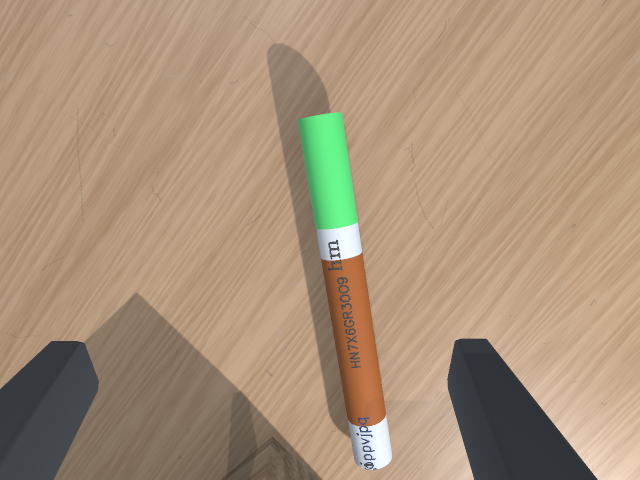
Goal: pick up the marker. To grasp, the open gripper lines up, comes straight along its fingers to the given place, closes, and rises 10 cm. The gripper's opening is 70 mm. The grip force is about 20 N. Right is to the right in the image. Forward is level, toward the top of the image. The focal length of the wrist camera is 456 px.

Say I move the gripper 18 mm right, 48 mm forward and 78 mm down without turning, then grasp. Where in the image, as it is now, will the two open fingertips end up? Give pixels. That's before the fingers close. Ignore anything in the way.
(242, 129) and (446, 127)

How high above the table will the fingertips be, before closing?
17 mm

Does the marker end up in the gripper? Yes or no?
No
